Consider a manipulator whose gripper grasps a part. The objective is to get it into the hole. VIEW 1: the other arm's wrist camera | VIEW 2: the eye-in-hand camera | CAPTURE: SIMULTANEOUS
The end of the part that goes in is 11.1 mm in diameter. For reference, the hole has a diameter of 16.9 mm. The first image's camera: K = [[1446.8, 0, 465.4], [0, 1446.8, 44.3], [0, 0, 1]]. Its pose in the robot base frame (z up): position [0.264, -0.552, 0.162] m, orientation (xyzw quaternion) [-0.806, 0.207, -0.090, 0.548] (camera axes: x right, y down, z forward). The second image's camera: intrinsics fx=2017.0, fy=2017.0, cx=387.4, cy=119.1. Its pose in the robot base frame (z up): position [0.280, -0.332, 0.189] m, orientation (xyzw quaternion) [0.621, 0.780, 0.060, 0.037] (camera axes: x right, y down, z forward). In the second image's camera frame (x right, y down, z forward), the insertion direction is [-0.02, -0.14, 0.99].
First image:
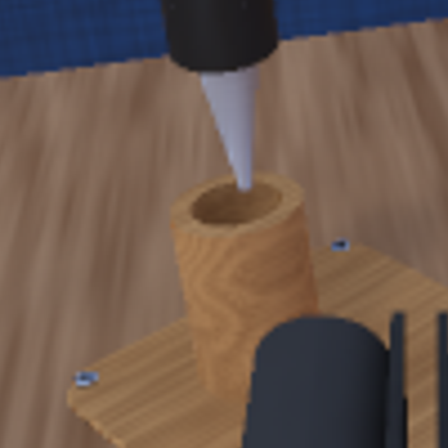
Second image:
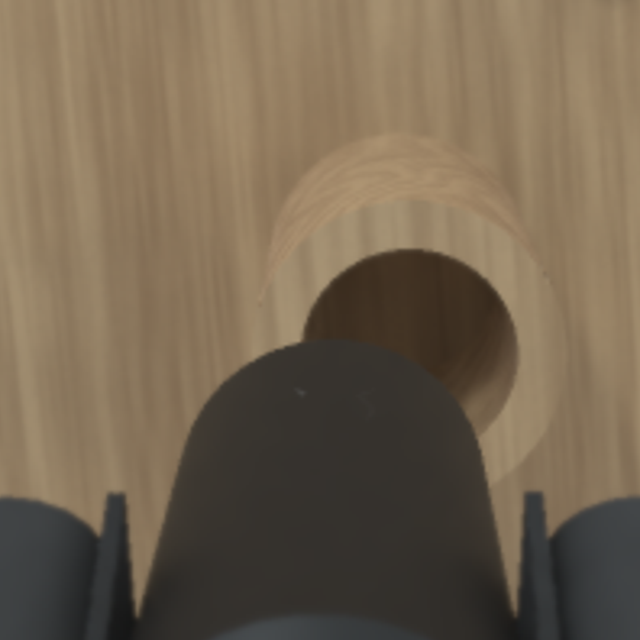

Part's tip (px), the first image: [246, 187]
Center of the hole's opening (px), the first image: [236, 203]
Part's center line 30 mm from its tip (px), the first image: [222, 32]
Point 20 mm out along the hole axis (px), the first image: [220, 104]
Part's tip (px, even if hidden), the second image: [336, 370]
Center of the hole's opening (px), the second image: [409, 355]
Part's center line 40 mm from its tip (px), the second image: [329, 566]
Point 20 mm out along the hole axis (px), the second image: [417, 431]
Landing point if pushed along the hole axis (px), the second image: [337, 351]
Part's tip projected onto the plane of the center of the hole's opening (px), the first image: [250, 214]

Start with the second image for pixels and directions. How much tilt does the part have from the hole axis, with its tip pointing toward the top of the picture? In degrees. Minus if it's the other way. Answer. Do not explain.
0

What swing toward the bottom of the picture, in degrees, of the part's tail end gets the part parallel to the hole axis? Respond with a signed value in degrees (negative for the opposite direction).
0

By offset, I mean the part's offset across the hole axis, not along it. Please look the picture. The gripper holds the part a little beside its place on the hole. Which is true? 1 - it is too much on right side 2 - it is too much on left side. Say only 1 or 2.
2

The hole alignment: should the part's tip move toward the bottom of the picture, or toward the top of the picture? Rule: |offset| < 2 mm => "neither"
neither
